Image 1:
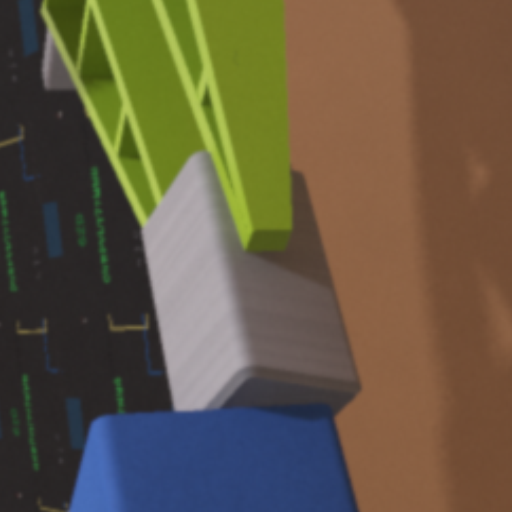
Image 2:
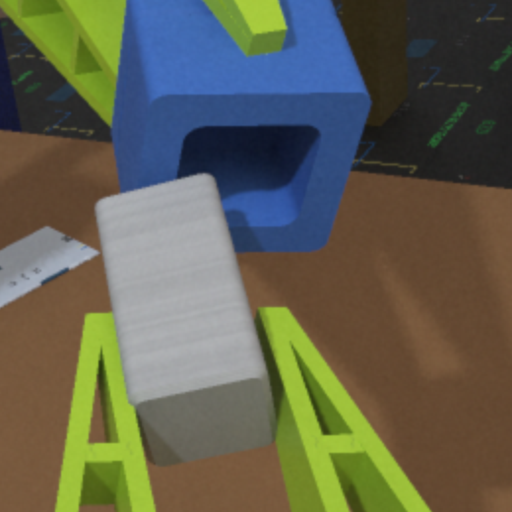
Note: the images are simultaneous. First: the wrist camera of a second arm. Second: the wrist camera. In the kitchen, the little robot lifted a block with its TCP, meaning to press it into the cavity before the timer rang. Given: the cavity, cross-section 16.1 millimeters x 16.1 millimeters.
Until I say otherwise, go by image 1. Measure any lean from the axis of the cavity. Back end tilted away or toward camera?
away

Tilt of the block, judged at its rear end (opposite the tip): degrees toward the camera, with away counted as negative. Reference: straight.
-2°

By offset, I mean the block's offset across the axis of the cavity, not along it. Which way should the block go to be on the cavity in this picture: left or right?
left

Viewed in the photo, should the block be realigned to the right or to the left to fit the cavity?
Left

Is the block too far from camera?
No

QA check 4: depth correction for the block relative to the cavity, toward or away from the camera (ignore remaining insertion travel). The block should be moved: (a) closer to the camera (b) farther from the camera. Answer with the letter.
b

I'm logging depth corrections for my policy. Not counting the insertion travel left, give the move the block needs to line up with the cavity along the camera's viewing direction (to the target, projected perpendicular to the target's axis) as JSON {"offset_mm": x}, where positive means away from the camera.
{"offset_mm": 6.4}
